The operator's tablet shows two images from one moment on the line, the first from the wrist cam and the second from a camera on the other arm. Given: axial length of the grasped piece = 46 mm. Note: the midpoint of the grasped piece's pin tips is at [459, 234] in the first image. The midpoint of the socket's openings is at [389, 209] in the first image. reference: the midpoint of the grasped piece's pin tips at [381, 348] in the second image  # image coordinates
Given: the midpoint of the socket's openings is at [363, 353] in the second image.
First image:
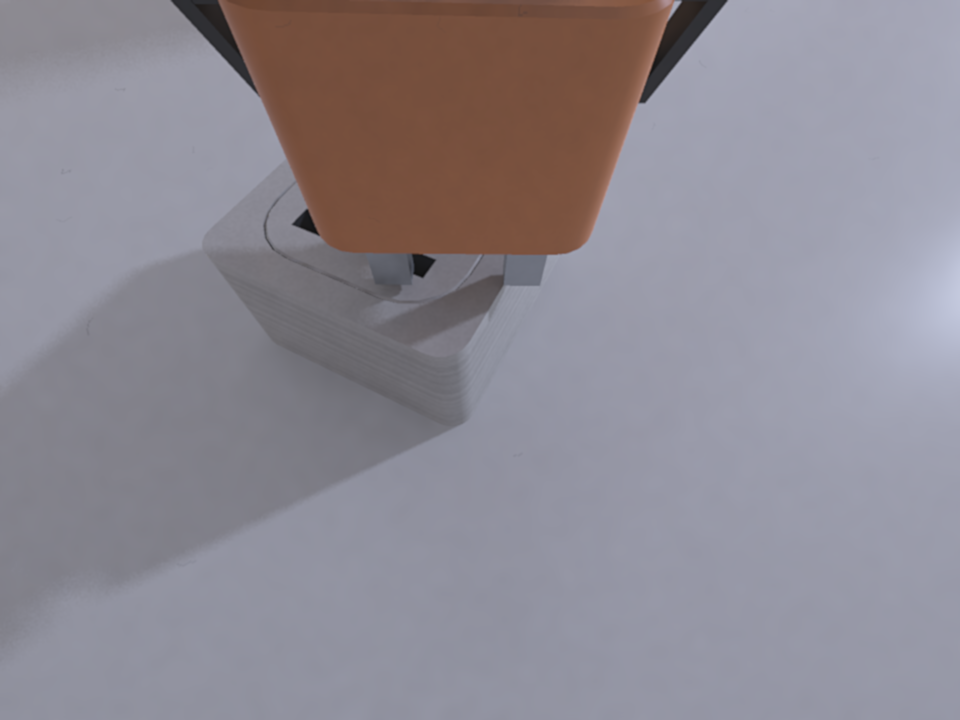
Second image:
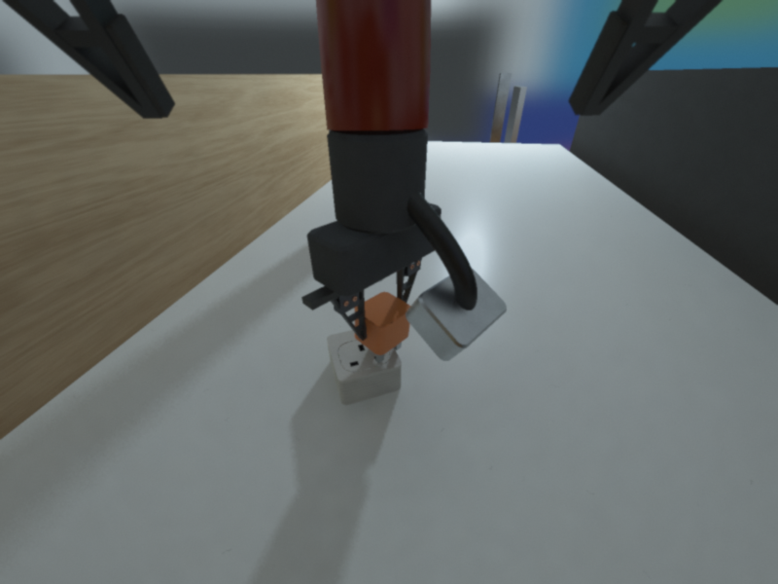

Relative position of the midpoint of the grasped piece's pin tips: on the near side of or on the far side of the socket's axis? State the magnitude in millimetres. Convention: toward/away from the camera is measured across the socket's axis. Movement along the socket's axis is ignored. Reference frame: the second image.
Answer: far side, 3 mm

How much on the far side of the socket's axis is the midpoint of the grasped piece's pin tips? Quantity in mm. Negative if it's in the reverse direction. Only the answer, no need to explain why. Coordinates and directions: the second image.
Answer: 3

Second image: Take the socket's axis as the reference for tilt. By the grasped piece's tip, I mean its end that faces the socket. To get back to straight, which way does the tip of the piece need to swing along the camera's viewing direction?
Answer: Toward the camera

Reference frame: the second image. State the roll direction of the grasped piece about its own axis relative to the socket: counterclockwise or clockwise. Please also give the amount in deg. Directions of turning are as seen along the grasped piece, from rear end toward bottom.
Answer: counterclockwise, 27°

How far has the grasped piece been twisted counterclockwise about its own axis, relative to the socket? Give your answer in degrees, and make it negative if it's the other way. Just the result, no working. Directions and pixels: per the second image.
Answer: 27

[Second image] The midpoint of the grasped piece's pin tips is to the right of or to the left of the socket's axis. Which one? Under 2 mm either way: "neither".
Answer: right

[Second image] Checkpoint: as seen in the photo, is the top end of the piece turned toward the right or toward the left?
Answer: right

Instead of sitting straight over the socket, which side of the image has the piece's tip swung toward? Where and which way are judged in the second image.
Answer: Left

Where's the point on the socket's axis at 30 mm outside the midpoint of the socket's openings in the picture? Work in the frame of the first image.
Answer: [351, 42]

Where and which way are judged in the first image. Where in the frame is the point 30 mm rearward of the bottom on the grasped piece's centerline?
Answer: [454, 74]

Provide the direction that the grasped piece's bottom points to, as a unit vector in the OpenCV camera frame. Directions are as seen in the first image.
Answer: [-0.02, 0.44, 0.90]

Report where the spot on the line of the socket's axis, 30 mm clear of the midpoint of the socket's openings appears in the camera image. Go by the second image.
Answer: [361, 327]

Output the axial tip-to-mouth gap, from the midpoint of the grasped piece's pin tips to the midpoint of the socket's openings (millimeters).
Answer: 1 mm

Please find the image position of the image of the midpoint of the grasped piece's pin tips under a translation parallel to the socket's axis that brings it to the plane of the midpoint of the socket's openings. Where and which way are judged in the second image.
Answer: [381, 349]

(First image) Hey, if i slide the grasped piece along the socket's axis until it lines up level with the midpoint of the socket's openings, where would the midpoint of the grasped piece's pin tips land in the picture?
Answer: [459, 239]

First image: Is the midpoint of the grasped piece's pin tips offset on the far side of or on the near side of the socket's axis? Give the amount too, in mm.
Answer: near side, 10 mm
